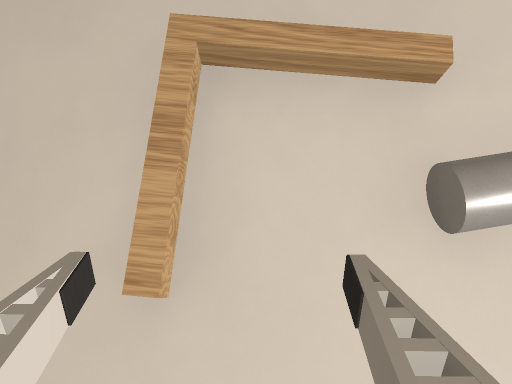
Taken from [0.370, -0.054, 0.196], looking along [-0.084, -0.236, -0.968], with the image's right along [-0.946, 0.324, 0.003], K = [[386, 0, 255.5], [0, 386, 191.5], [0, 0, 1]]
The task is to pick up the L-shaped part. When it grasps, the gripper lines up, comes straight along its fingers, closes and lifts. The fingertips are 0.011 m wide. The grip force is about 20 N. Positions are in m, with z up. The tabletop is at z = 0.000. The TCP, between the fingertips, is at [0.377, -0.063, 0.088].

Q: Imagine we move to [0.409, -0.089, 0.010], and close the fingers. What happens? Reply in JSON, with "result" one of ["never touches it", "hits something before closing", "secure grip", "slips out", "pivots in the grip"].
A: {"result": "secure grip"}

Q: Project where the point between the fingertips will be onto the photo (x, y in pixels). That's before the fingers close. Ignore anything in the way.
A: [154, 249]

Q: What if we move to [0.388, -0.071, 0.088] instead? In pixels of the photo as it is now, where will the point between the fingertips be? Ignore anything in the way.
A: [172, 255]

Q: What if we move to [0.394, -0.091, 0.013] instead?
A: [182, 232]

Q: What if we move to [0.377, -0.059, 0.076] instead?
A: [226, 283]

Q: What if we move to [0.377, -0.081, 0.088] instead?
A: [199, 209]
